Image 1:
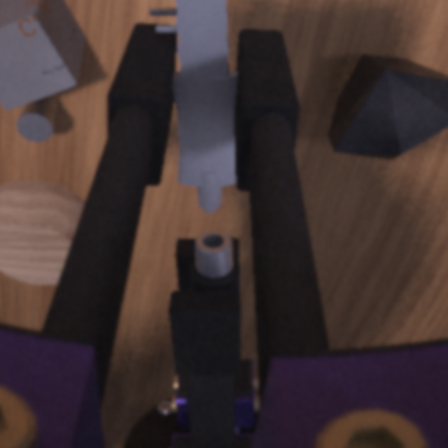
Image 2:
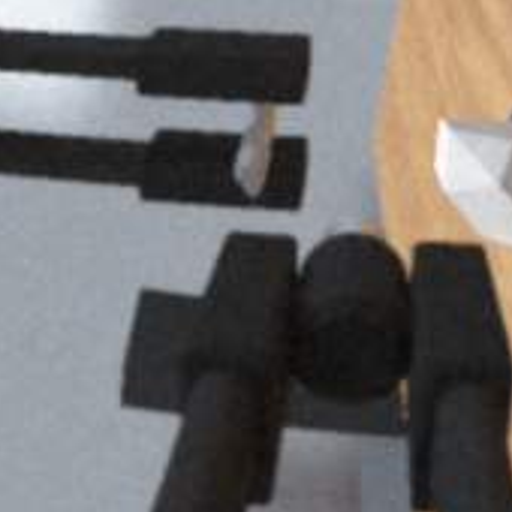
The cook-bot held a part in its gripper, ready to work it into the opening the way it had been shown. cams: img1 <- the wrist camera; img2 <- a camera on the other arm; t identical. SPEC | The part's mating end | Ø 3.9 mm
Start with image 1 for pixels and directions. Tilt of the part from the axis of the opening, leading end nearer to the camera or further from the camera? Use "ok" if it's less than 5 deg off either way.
ok
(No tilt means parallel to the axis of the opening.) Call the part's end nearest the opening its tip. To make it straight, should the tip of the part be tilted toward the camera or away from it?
The tip should be tilted 3° toward the camera.
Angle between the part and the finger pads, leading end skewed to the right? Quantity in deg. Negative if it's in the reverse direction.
+5
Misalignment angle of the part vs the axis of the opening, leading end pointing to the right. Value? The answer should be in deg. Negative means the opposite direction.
0
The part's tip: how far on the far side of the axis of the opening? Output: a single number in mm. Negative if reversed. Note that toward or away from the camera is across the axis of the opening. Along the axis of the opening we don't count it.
-13.6
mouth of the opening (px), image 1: [213, 241]
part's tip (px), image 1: [209, 208]
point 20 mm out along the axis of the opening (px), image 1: [210, 165]
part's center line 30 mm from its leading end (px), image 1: [203, 57]
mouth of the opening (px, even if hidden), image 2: [355, 247]
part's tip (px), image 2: [249, 175]
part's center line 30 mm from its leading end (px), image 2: [264, 111]
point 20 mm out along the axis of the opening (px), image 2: [359, 185]
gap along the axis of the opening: 20.3 mm
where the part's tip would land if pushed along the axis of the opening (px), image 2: [225, 237]
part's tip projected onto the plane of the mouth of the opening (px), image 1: [213, 286]
